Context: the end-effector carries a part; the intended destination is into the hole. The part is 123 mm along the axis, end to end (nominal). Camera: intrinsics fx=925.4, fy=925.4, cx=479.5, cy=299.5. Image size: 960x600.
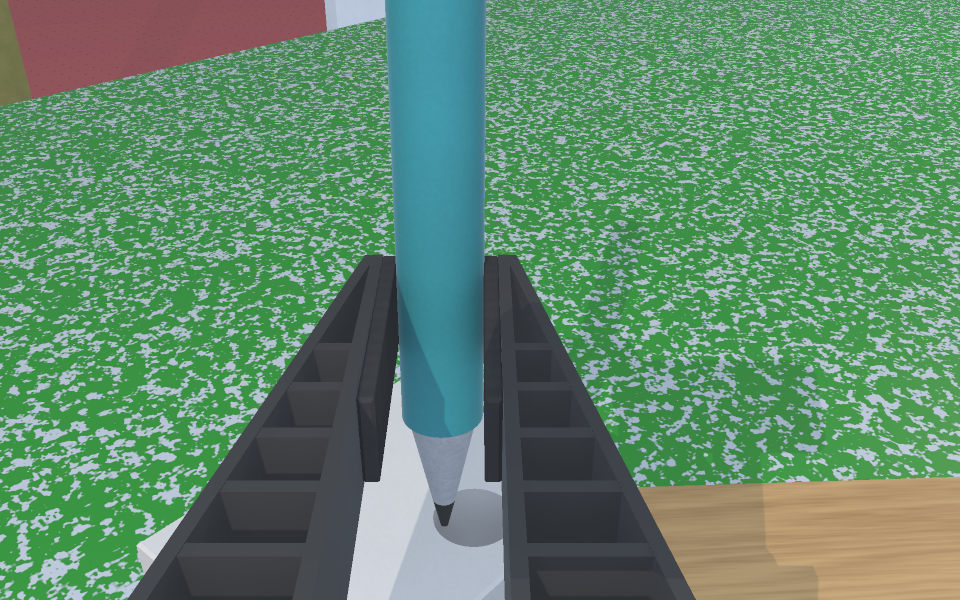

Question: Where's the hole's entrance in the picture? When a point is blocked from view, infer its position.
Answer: (474, 516)

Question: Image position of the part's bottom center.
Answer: (444, 524)

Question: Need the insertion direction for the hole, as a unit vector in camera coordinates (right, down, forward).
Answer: [0.00, 0.86, 0.51]

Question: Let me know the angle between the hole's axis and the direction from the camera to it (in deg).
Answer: 46 deg

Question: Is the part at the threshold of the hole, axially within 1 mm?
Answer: no

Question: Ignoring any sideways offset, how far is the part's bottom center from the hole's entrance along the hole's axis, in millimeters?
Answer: 11 mm

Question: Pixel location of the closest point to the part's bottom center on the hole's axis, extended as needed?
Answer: (473, 476)

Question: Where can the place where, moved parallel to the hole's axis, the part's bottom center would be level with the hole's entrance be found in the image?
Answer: (445, 565)

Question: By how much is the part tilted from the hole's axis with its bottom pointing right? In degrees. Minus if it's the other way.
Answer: 0

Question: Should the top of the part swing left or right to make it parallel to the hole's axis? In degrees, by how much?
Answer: 0 deg

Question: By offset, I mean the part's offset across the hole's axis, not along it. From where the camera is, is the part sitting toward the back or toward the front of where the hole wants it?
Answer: front

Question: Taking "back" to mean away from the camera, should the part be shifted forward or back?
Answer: back

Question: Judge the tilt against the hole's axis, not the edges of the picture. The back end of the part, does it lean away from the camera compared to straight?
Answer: Yes
